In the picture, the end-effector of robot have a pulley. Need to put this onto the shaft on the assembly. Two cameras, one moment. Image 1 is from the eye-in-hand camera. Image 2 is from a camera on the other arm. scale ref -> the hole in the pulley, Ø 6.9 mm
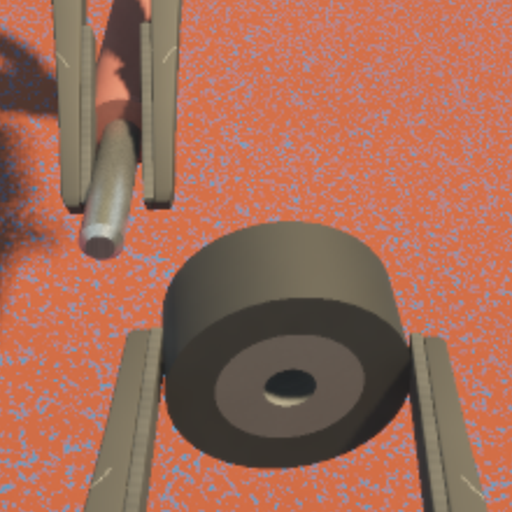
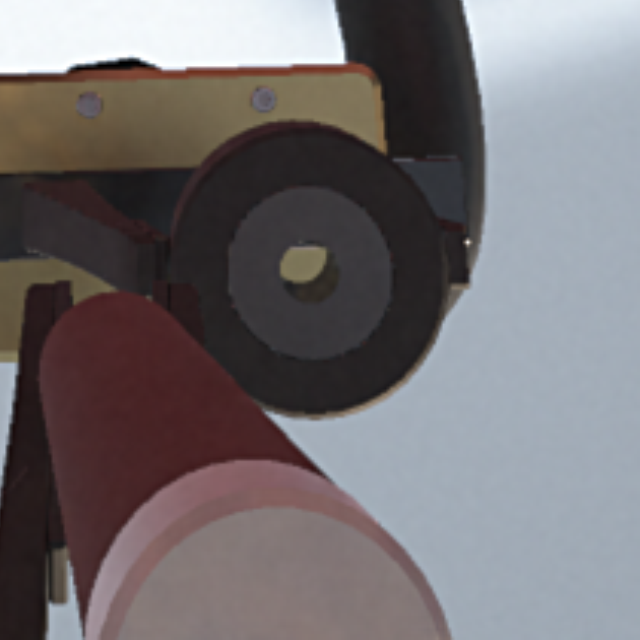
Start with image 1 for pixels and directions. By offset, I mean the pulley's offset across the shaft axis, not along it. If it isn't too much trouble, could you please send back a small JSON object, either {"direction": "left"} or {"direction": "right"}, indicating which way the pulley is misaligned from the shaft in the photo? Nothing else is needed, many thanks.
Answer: {"direction": "right"}
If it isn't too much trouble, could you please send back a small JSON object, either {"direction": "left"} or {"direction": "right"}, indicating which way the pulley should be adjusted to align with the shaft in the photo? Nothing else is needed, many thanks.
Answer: {"direction": "left"}
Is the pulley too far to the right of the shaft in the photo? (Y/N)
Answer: Y
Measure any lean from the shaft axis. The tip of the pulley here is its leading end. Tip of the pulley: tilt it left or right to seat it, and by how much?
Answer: Right by 7°
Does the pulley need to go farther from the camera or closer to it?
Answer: Closer to the camera, by 3 mm.
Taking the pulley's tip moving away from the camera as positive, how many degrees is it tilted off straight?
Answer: -4°
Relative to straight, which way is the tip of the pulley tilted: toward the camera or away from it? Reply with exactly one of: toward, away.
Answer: toward
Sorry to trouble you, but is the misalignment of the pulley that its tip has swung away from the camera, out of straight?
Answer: No
